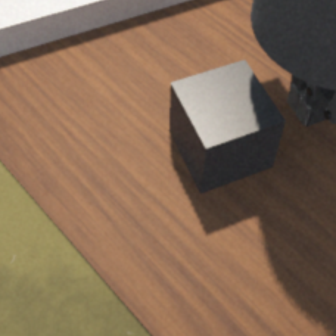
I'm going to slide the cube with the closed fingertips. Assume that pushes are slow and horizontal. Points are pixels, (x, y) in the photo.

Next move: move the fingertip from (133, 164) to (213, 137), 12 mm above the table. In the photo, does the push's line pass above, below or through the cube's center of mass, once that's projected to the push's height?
Through it

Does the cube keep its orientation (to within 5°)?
Yes
